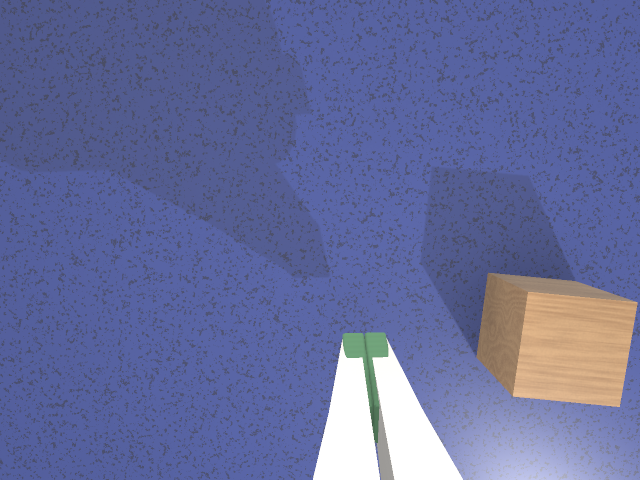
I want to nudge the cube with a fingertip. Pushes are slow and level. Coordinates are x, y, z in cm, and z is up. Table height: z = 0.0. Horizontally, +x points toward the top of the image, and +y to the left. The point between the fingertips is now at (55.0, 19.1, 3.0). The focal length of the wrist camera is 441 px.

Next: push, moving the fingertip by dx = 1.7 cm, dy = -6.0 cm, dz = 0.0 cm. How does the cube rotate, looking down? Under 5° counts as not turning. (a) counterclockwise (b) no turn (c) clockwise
c

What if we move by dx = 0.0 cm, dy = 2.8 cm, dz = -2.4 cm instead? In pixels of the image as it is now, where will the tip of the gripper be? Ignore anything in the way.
(294, 330)

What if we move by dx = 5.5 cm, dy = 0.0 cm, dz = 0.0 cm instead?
(365, 203)
